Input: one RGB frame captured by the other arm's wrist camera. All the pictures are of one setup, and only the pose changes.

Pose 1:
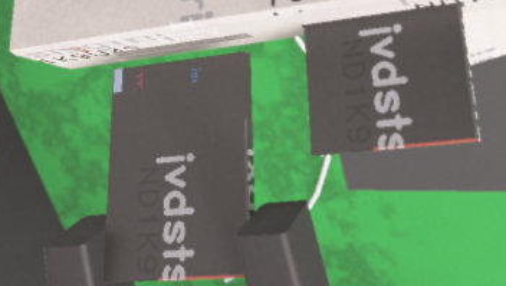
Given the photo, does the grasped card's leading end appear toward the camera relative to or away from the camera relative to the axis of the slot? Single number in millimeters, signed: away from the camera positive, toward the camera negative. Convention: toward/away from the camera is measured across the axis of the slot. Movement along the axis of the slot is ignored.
0.0

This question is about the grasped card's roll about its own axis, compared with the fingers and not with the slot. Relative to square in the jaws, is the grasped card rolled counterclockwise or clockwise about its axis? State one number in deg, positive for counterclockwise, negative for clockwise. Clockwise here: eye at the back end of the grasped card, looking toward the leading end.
0.0

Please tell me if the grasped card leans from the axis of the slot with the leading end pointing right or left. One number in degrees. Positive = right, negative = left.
0.0

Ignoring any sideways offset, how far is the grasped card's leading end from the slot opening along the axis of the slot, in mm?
2.7 mm

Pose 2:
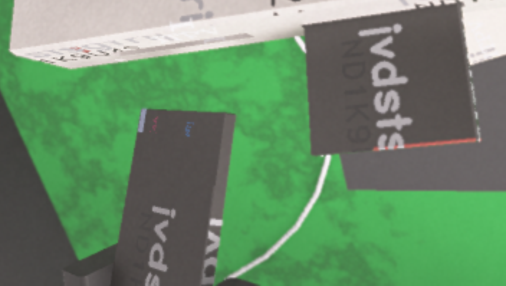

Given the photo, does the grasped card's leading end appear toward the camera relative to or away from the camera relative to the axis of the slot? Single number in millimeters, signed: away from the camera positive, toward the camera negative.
1.9

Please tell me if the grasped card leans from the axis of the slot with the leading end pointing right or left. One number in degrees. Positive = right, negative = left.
8.5

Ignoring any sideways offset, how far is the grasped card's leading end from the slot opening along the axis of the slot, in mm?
10.3 mm

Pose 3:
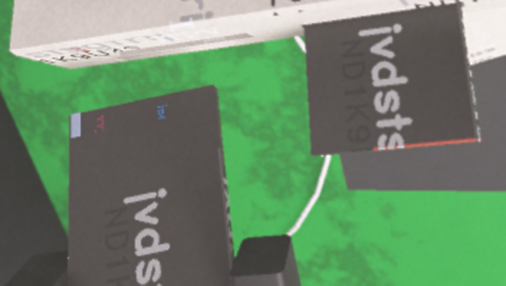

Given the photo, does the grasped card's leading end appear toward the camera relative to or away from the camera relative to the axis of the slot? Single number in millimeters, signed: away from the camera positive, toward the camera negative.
3.8

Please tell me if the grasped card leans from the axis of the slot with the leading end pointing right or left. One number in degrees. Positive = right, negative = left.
-4.4

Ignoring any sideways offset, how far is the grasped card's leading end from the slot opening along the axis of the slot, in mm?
8.3 mm

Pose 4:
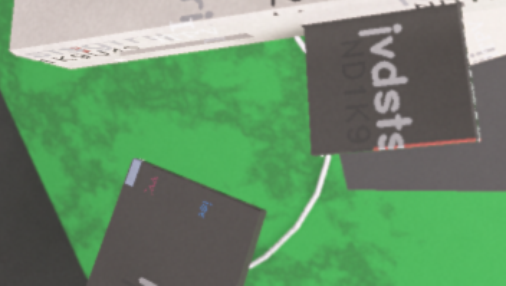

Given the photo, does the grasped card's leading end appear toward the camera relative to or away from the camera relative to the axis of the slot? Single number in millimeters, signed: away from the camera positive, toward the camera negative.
-1.8

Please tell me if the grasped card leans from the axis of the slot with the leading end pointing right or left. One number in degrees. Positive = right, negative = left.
19.5

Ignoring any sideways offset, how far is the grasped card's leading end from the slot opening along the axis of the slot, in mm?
21.6 mm

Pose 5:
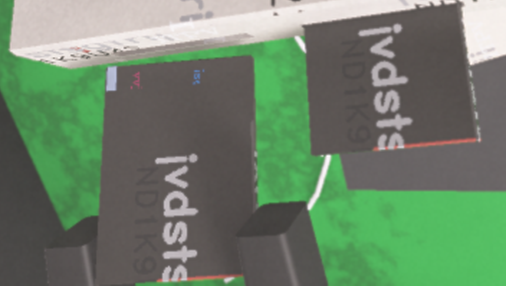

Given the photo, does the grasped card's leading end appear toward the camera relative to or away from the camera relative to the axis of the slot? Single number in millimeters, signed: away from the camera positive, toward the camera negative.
-0.1

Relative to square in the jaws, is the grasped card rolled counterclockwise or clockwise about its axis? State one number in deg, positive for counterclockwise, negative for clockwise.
-12.9

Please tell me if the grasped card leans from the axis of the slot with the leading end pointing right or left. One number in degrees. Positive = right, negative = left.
0.0

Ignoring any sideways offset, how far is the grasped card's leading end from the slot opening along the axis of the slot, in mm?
2.8 mm

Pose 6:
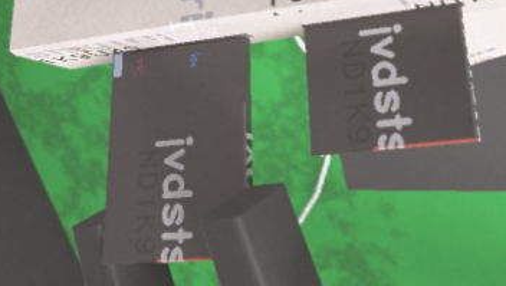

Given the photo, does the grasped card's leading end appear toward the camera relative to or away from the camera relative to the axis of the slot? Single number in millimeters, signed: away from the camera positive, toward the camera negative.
-0.1

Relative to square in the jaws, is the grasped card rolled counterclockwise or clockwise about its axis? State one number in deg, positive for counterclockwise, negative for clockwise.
-20.4

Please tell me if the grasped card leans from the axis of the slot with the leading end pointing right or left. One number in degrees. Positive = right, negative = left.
0.4

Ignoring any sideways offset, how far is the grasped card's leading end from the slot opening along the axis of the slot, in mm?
0.2 mm

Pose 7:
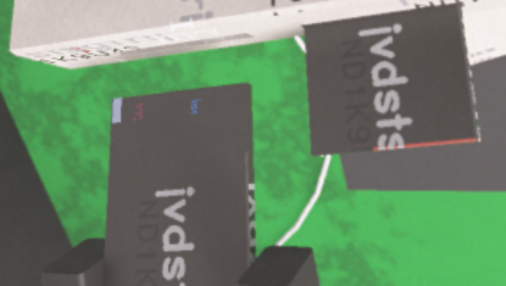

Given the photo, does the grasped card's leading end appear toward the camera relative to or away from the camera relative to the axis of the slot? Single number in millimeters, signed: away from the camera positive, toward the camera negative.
-0.1

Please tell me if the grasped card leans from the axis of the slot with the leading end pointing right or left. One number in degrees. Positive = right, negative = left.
0.1

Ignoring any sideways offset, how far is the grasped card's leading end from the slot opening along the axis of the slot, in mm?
7.5 mm

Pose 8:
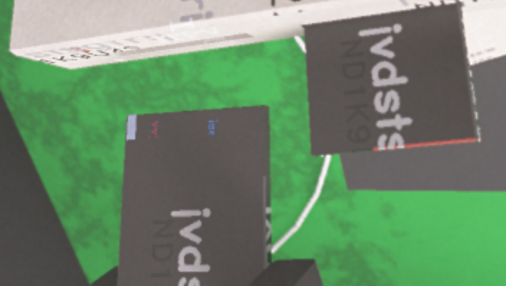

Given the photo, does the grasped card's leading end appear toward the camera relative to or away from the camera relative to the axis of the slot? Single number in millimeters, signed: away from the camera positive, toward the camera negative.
0.5

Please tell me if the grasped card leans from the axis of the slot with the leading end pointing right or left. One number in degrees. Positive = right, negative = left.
1.0

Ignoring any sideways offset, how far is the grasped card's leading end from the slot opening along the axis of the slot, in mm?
10.6 mm
